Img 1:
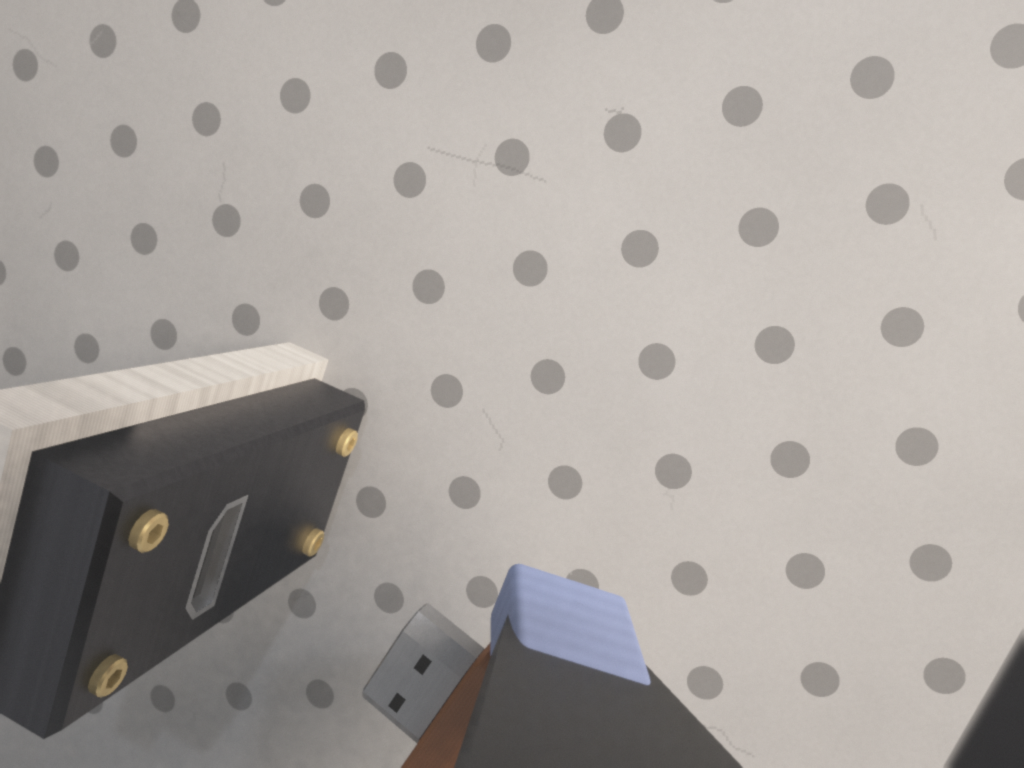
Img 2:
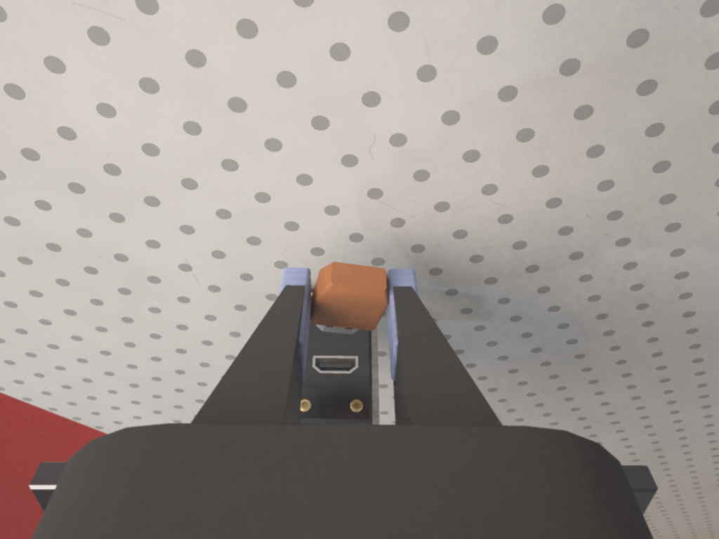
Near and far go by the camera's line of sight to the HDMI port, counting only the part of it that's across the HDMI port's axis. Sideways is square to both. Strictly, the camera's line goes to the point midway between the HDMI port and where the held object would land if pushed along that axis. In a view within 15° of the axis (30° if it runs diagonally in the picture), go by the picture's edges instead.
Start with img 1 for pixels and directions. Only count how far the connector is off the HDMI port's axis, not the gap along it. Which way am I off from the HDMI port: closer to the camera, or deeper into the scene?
Deeper into the scene.
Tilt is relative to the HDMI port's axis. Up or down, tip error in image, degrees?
Up 12°
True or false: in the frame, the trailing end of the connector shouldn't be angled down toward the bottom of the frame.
True
